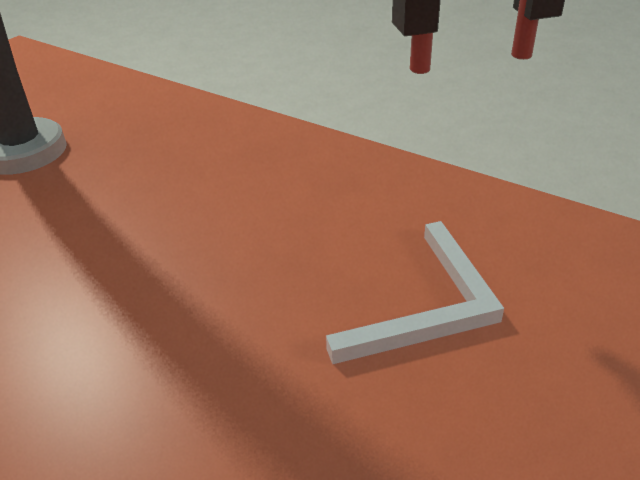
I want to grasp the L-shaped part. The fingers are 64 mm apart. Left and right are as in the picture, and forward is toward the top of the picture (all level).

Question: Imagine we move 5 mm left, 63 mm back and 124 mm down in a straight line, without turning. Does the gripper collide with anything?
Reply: No
